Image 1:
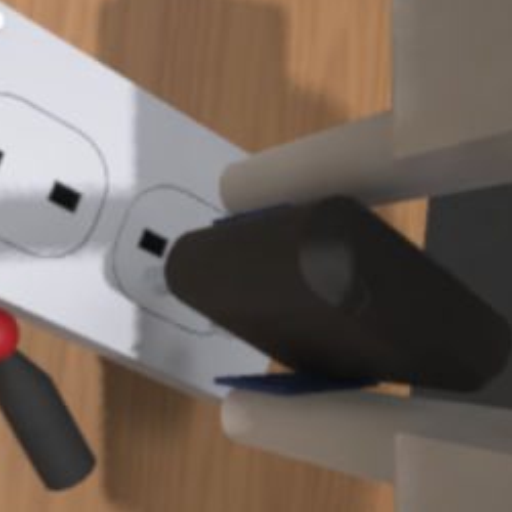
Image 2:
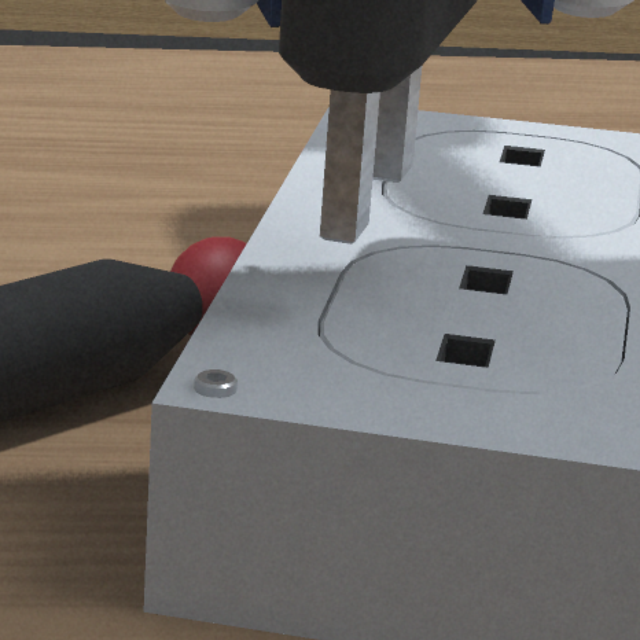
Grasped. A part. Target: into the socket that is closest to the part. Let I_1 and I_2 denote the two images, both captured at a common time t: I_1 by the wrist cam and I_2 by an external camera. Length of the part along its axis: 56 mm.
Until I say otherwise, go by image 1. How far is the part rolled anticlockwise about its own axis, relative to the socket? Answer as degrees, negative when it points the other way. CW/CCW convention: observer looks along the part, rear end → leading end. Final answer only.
-5
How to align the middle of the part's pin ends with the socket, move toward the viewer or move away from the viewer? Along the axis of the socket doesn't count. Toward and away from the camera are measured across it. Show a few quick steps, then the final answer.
Image 1: leading end at (186, 304), socket at (187, 261)
Image 2: leading end at (368, 203), socket at (476, 313)
Let g be the gap along the axis, d the offset away from image 1's camera, and s the offset downward in image 1
s ≈ 10.9 mm
In image 1 it looks -1.5 mm out along the axis: 0.58 g + 0.81 d - 0.05 s = -1.5
In image 2 it looks 11.4 mm out along the axis: 0.93 g - 0.34 d - 0.16 s = 11.4
Solving: g = 10.9 mm, d = -9.0 mm
Final answer: away
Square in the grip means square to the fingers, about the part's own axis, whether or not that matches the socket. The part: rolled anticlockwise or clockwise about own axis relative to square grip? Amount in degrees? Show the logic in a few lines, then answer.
Across its leading end, its midline runs from (182, 311) to (189, 297)
Square in the fingers, that would run from (186, 312) to (186, 296)
So it's rolled about 29° clockwise
Final answer: 29° clockwise
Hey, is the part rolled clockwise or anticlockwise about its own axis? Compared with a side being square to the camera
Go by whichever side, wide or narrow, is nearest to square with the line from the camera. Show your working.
Across its leading end, its midline runs from (182, 311) to (189, 297)
Square to the camera, that would run from (186, 312) to (186, 296)
So it's rolled about 30° clockwise
Final answer: clockwise
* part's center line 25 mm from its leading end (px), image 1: (263, 302)
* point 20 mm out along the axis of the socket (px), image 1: (239, 253)
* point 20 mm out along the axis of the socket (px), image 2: (494, 146)
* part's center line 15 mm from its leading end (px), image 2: (378, 76)
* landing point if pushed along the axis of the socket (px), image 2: (360, 290)
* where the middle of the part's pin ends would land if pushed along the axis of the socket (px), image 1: (161, 304)
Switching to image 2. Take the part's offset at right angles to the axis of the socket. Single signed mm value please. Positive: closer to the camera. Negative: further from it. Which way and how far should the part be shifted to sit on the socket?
3.8
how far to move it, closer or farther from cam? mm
closer, 3.8 mm
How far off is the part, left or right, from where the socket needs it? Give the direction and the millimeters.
13.5 mm left
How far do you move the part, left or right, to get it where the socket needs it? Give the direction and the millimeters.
13.5 mm right
